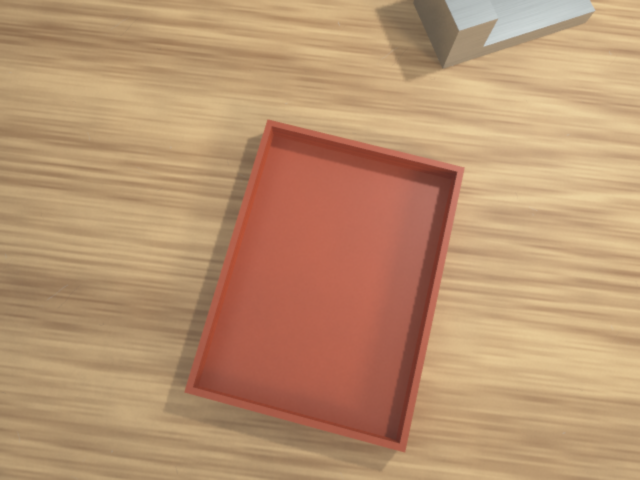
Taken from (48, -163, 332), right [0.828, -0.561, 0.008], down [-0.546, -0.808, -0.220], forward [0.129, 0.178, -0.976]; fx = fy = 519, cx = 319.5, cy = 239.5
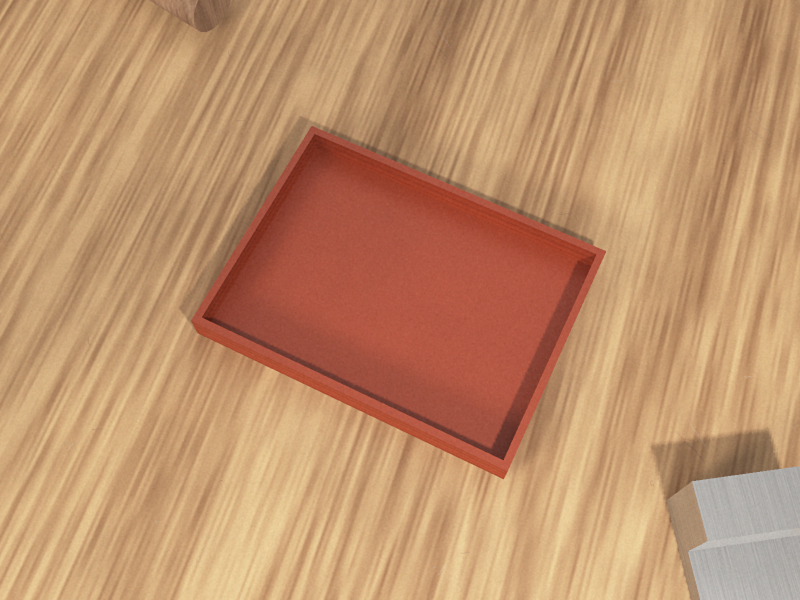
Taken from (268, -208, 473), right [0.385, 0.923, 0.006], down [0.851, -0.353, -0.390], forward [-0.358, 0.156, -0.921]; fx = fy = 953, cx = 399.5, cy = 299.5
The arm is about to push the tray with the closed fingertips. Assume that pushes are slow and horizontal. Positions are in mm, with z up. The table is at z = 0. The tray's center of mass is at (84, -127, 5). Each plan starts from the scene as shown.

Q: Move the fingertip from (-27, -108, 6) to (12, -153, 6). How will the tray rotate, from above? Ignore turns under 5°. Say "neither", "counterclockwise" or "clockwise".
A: counterclockwise

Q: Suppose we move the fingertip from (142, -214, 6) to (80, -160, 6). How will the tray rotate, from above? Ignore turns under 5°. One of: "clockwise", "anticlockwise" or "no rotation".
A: clockwise
